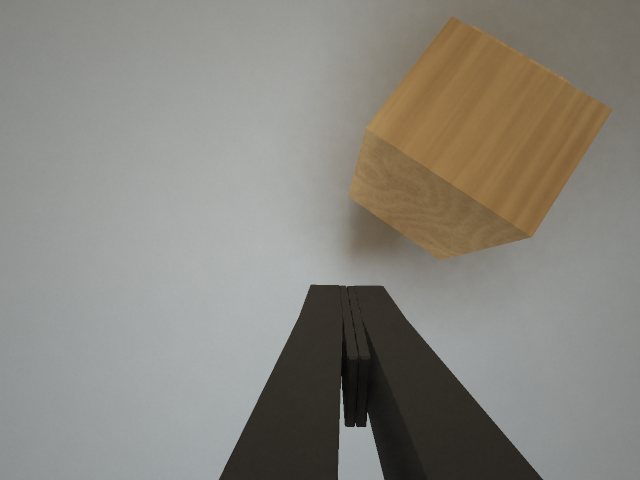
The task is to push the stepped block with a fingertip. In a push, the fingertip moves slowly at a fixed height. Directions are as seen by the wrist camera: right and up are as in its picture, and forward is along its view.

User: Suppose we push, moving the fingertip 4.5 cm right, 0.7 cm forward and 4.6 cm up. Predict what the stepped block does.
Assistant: It slides, and turns counterclockwise by about 20° (seen from above).
